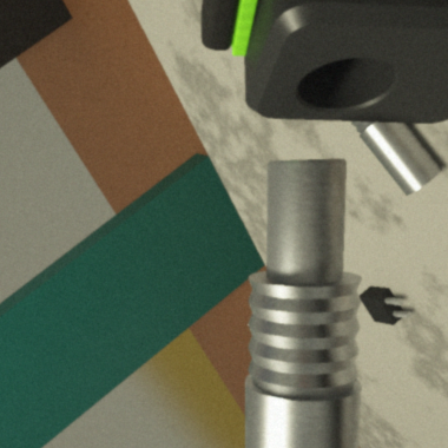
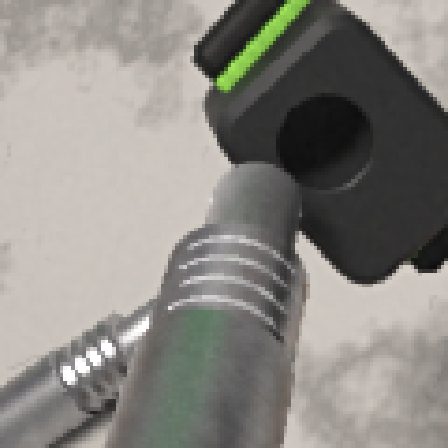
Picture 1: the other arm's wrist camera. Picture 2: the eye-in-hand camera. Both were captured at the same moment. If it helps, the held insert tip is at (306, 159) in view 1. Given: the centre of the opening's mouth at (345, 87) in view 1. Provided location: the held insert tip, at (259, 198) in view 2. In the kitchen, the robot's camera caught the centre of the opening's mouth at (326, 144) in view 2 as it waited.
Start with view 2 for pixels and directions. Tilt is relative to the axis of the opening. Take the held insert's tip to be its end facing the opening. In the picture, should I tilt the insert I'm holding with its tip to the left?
Yes
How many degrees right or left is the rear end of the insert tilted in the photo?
15° left.
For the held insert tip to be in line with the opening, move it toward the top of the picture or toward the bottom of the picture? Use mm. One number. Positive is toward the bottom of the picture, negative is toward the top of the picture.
-6.6
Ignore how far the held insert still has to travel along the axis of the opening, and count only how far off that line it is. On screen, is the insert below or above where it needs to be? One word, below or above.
below
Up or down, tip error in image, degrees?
Up 19°
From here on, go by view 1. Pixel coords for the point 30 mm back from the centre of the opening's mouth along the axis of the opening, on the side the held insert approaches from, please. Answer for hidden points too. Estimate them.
(358, 268)
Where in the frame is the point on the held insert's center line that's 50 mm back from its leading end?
(301, 426)
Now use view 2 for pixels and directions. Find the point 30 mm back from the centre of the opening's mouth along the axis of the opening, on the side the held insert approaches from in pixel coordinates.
(364, 193)
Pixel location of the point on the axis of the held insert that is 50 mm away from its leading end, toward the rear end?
(201, 418)
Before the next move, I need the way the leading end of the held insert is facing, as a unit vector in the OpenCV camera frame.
[0.17, -0.62, 0.77]
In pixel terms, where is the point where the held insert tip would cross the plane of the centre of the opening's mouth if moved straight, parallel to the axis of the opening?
(253, 187)
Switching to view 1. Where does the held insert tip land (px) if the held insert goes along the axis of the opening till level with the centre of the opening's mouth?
(304, 125)
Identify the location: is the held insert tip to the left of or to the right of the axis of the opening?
left
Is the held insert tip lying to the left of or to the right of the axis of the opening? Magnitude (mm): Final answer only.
left, 7.0 mm
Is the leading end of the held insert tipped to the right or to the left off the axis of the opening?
right
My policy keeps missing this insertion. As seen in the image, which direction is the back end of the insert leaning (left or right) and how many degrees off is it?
Left, 5 degrees
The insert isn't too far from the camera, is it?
Yes, it is.
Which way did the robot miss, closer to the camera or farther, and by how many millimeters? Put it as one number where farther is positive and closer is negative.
+11.0 mm
